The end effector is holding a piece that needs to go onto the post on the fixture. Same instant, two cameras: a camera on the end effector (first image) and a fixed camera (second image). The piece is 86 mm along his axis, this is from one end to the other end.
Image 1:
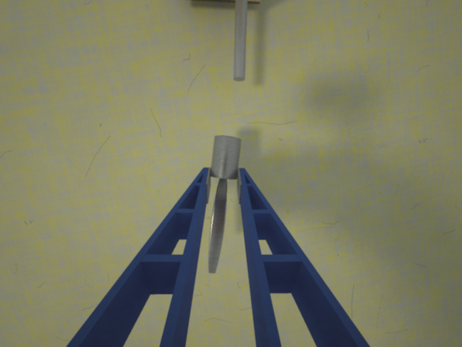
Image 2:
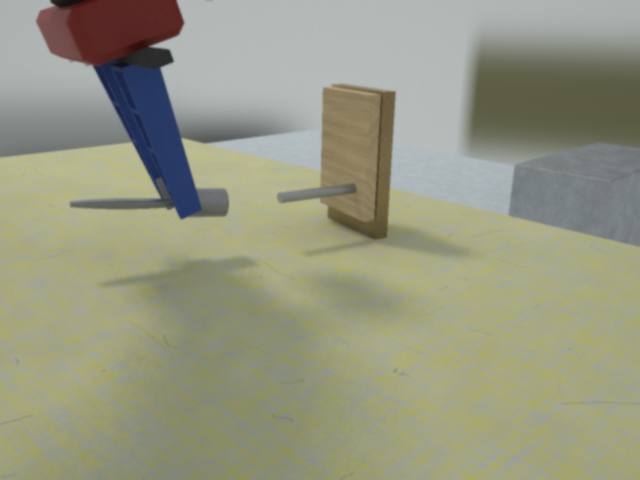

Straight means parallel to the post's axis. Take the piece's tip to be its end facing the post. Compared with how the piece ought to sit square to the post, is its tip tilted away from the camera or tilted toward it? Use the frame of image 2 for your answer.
Toward it
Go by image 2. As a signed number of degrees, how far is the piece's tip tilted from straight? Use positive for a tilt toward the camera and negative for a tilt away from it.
+4°
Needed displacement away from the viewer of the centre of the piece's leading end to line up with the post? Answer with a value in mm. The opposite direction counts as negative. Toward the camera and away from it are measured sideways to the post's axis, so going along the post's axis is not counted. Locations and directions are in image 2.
-5.6
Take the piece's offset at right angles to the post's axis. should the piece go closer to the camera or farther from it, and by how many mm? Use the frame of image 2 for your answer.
closer to the camera, 5.6 mm
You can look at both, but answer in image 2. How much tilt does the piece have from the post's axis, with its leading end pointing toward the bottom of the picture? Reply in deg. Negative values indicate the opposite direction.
7
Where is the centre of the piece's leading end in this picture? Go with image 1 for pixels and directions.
[228, 138]
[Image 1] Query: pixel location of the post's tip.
[239, 79]
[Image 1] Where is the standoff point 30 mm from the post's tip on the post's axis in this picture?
[237, 130]
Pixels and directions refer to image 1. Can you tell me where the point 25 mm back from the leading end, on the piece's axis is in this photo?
[223, 177]
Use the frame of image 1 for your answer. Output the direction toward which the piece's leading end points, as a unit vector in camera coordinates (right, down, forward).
[0.12, -0.99, -0.05]
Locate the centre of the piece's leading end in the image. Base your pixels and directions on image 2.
[224, 202]
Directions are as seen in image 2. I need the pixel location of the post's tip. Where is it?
[279, 197]
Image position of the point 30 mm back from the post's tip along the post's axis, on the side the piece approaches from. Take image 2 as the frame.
[235, 203]
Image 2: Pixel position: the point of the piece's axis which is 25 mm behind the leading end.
[183, 202]
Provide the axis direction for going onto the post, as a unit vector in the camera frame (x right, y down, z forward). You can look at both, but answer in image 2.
[0.84, -0.15, 0.51]
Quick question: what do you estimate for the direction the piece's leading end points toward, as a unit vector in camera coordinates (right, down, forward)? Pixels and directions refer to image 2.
[0.89, -0.04, 0.46]
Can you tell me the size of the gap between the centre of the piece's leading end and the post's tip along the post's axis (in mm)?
34.4
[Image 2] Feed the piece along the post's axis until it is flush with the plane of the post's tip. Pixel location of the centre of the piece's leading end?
[275, 195]
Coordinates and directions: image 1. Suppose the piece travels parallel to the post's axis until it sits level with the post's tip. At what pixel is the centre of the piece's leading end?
[229, 78]
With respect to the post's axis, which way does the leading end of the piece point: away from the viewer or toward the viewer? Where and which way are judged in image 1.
away
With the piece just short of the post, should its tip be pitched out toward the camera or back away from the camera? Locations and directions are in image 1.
Out toward the camera
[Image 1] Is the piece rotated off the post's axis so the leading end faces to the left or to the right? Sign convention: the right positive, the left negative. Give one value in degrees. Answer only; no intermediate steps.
6
